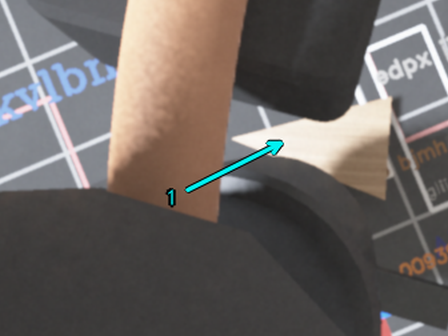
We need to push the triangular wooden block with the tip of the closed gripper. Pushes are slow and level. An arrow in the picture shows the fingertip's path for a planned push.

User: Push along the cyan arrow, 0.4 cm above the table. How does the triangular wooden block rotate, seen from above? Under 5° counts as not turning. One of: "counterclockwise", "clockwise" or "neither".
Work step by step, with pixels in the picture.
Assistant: The push goes from (187, 189) to (280, 143).
In the picture, it goes mostly right.
The center of mass is at (336, 144).
The push's line passes above the center of mass.
Pushing right, above the center of mass, turns it clockwise.
Answer: clockwise
